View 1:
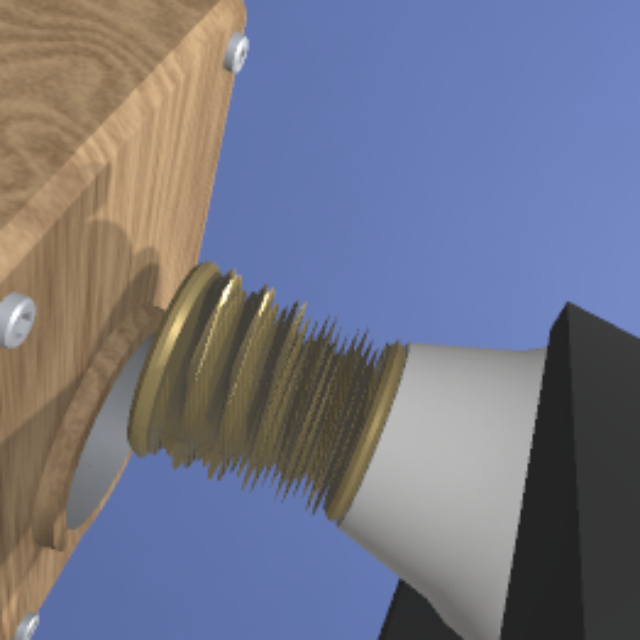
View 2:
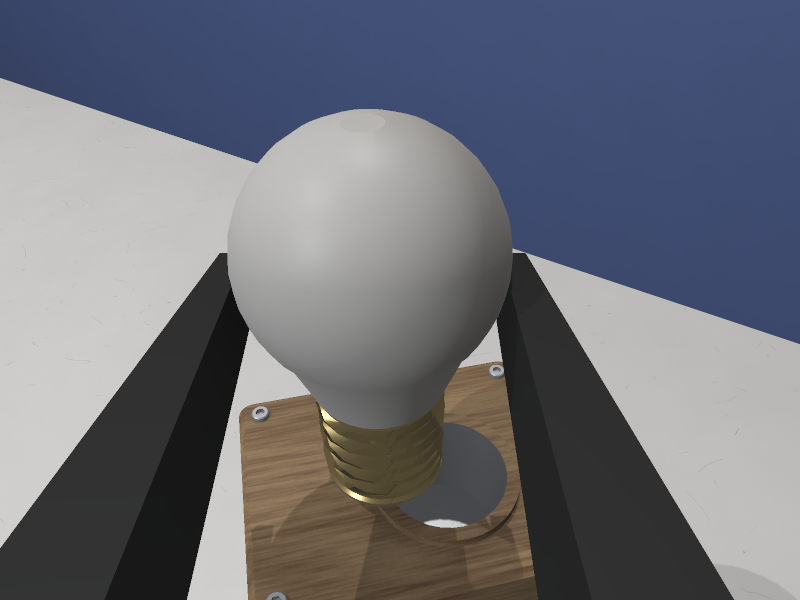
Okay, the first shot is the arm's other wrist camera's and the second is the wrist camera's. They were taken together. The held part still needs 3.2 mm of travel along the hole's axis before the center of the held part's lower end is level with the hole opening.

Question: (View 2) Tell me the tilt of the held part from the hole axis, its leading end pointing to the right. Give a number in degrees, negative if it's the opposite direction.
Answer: 1
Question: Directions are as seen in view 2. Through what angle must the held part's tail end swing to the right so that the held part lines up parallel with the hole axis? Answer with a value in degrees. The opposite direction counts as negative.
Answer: 1
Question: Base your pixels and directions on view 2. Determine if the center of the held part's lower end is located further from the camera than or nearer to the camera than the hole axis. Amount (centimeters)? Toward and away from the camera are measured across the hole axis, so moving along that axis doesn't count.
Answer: 0.07 cm further
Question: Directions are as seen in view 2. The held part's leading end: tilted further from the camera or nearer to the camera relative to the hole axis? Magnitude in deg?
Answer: 1 degree nearer
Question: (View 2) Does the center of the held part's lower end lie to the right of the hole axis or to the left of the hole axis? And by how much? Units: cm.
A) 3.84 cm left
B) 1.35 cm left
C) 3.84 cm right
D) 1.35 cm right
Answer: B
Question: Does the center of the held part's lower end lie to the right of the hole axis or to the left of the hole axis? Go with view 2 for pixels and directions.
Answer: left
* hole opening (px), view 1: [118, 430]
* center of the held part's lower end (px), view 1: [168, 355]
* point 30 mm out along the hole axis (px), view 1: [340, 514]
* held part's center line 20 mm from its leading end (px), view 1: [328, 417]
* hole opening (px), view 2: [445, 470]
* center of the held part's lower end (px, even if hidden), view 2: [384, 457]
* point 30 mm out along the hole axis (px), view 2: [452, 378]
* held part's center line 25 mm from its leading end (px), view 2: [379, 379]
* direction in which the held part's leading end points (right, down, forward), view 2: [0.02, 0.77, 0.63]
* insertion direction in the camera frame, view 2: [0.00, 0.77, 0.64]
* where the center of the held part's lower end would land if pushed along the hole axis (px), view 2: [384, 466]
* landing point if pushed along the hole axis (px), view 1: [141, 344]
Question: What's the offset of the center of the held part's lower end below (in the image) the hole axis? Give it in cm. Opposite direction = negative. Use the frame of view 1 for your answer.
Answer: -1.10
